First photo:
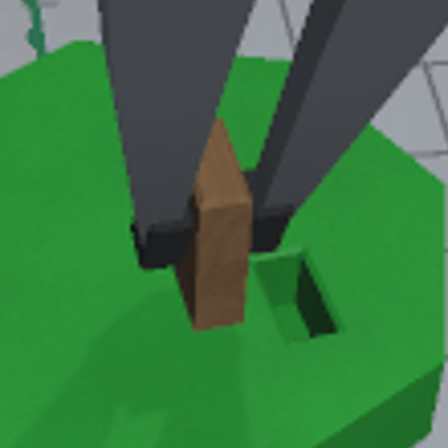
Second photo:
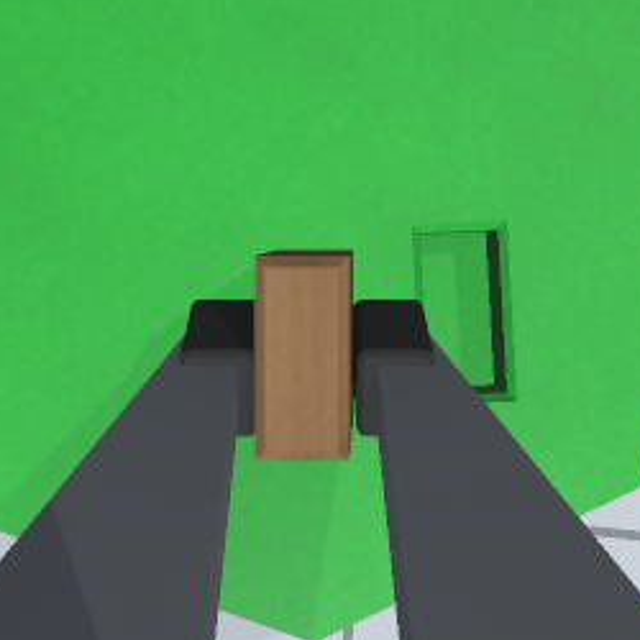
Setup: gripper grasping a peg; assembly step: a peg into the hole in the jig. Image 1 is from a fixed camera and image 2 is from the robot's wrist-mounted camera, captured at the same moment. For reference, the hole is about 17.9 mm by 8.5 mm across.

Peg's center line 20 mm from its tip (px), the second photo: (306,349)

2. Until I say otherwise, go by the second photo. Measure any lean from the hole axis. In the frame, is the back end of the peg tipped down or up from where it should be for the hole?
down

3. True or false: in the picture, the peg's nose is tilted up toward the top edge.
True
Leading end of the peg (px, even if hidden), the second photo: (314,333)

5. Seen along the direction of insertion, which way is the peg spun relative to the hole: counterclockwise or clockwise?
It's spun clockwise.

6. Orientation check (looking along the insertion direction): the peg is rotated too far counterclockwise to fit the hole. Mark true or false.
False
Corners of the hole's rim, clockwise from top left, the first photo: (252,258), (301,249), (339,328), (288,338)
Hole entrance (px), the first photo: (295,292)
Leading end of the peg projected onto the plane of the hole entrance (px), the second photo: (315,331)

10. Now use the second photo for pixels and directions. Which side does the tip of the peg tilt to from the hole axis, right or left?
Right

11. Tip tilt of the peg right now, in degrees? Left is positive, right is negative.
-1.9°

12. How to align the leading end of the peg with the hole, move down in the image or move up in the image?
Up

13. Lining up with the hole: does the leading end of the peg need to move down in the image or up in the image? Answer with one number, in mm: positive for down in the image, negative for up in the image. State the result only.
-2
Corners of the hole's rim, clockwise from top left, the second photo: (420,232), (498,228), (508,393), (429,397)
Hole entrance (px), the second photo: (464,313)
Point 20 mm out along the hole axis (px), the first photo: (306,207)
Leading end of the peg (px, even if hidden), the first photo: (204,289)
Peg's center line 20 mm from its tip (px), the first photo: (208,204)
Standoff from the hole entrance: 7 mm
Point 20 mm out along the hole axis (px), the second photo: (484,318)
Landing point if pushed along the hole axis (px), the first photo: (202,317)
